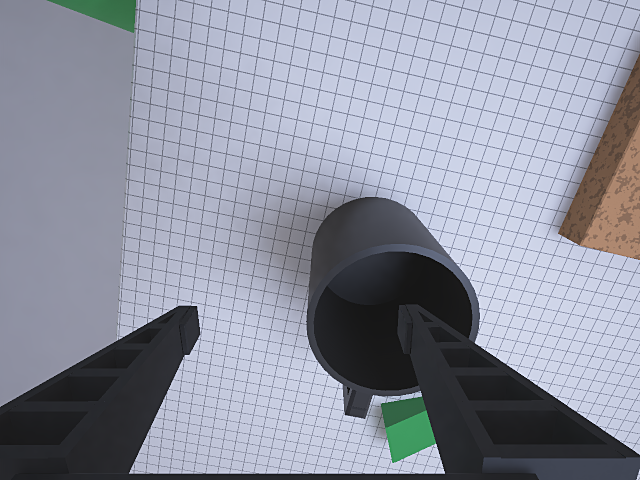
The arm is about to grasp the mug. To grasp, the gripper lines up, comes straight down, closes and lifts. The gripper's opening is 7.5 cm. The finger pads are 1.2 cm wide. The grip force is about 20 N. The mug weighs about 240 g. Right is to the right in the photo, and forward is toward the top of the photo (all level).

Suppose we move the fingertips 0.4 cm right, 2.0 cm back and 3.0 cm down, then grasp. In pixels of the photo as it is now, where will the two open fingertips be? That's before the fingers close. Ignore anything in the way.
(230, 324) and (391, 324)

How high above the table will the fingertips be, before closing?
9.8 cm

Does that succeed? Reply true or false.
false
